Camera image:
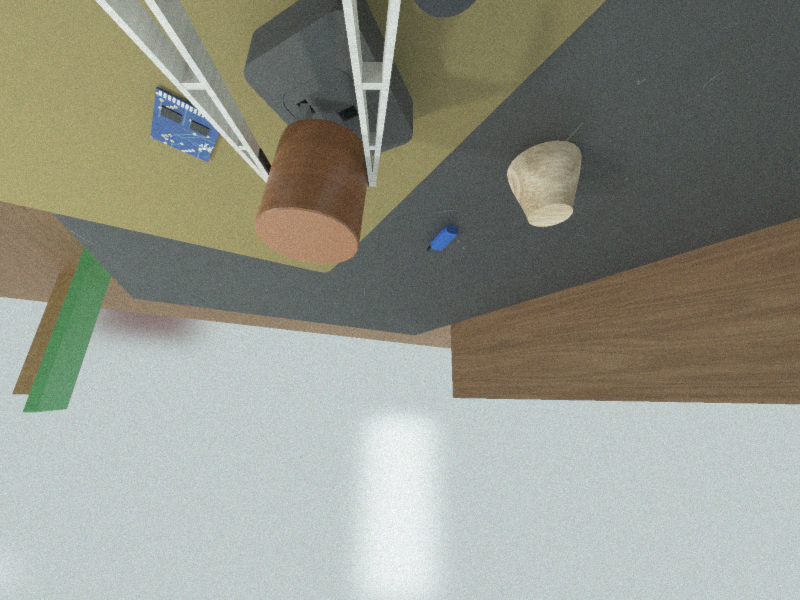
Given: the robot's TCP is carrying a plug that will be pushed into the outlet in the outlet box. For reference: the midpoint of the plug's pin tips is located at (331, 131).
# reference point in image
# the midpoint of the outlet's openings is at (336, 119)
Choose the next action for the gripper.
Tilt the plug's back end 4° right and 4° away from the camera, pivoting on its tip. Turn it 26° counterclockwise, as seen from its back end. Move the plug 1.7 mm right and 2.5 mm towards the camera. Then push it straight in.
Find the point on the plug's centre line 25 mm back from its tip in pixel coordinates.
(323, 168)
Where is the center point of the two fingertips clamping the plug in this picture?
(323, 182)
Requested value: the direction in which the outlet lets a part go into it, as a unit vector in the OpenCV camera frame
[0.02, -0.95, 0.31]
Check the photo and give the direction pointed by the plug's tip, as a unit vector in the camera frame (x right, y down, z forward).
[0.06, -0.92, 0.39]
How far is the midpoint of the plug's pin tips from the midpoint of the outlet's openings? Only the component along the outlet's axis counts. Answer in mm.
5.7 mm
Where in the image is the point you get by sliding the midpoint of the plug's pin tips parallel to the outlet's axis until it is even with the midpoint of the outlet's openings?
(332, 122)
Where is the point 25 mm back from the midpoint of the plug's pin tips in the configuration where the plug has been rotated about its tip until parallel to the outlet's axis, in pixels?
(326, 172)
